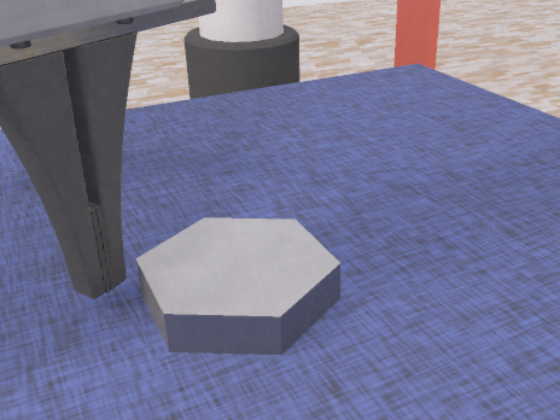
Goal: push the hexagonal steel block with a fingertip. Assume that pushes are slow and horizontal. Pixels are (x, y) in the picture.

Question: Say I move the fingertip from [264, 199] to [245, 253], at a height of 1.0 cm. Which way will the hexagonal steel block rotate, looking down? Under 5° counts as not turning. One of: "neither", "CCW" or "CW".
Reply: neither
